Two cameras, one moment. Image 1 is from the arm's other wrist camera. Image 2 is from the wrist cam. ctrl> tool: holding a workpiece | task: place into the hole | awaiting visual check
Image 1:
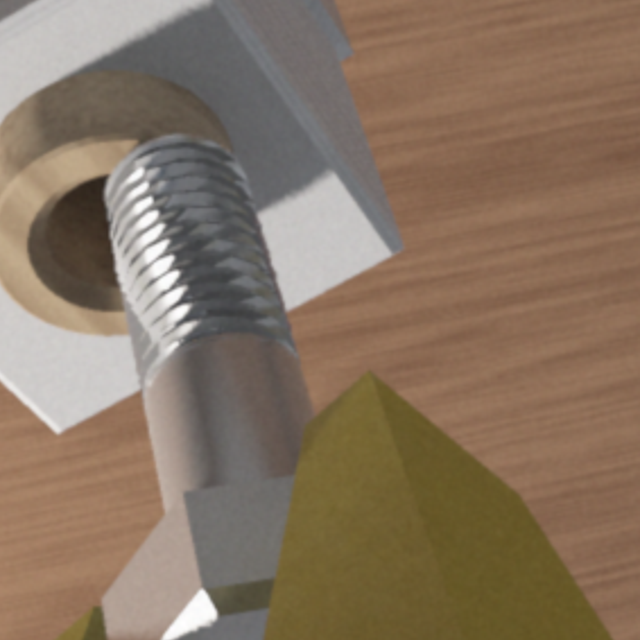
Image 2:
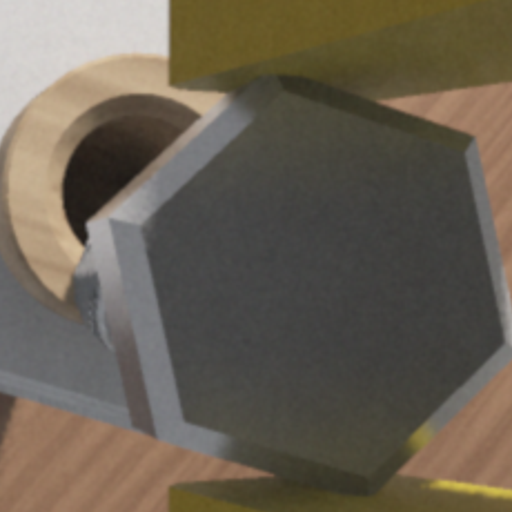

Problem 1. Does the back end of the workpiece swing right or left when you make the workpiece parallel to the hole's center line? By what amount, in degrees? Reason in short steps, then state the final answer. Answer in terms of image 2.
Tip at x=147, y=285
30 mm back along its center line: x=237, y=285
If it were straight, that would be at x=258, y=284
The difference has a component of 20.8 px left
At about 16.31 px/mm, that's 20.8 / 16.31 = 1.3 mm
Its back end leans asin(1.3 / 30) = 2° that way, so its tip points right
=> Right, 2 degrees

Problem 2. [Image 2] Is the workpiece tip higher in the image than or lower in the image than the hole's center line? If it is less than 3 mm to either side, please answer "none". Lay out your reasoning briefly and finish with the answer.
Tip at x=147, y=285, hole at x=142, y=192
Gap along the axis ≈ 0.4 mm
Pushed straight in, it lands at x=146, y=285
Its miss has a component of 93.0 px down in the image
Scale that way ≈ 12.82 px/mm
Offset = 93.0 / 12.82 = 7.3 mm
=> Lower
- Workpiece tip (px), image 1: x=175, y=188
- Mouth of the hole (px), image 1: x=121, y=243
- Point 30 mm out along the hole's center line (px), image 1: x=162, y=511
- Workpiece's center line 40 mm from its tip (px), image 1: x=269, y=575
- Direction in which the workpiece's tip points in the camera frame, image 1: [-0.24, -0.69, 0.68]
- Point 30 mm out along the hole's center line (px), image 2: x=251, y=162
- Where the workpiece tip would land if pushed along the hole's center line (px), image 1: x=174, y=185
